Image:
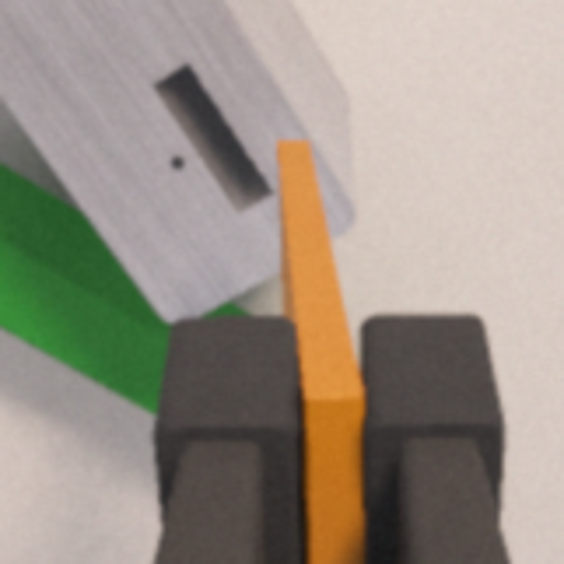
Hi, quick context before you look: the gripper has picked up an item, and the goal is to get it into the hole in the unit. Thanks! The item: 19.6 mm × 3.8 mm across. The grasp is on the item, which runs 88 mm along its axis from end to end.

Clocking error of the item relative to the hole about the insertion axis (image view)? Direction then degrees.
CW 30 deg
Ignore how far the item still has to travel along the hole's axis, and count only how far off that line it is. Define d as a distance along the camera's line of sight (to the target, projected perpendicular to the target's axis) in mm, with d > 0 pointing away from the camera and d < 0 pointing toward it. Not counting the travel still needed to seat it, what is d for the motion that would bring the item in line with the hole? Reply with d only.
1.8
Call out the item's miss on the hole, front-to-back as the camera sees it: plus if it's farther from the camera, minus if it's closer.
-1.8 mm
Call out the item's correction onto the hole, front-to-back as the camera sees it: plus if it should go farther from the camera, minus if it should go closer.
+1.8 mm
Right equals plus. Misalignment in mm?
11.5 mm
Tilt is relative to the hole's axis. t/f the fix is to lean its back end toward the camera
false
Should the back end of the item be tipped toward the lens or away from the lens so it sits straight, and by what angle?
Away from the lens, 9°
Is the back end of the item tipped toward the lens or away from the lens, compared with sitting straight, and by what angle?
Toward the lens, 9°
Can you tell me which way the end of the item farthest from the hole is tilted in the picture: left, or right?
Right
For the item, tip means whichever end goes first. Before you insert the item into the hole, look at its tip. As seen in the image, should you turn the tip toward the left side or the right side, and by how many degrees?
The right side, 2 degrees
